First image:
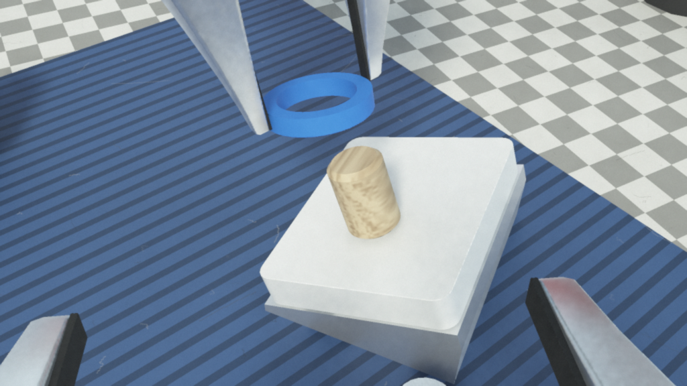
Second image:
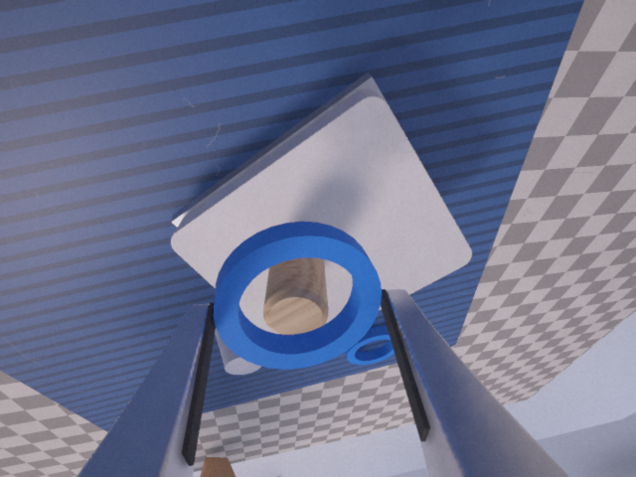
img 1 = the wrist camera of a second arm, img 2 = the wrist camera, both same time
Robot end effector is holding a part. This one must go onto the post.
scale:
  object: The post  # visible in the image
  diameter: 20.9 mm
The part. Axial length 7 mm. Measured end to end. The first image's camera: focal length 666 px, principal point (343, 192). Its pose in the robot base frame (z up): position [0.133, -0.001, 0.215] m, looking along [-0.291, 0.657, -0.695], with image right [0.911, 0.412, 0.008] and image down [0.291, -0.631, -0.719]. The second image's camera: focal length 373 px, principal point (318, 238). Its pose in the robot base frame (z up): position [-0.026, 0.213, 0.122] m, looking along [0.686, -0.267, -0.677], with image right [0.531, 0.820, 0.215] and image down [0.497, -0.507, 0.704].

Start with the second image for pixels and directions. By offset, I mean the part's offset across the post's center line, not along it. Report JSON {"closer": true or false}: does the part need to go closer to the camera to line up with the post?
{"closer": false}

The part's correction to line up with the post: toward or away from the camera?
Away

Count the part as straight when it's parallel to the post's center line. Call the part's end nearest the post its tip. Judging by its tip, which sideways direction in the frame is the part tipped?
Left

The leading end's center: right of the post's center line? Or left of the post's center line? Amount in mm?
0.0 mm
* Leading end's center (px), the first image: (319, 112)
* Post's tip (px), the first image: (353, 159)
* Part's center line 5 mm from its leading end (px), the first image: (317, 99)
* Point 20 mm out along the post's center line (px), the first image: (336, 112)
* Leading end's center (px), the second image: (296, 291)
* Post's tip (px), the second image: (295, 318)
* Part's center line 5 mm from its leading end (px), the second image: (299, 303)
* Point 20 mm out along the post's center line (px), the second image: (294, 369)
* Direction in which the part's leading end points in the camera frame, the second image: [-0.20, -0.49, 0.85]
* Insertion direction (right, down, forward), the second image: [-0.03, -0.51, 0.86]
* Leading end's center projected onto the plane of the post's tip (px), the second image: (297, 264)
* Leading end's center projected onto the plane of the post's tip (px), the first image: (329, 139)
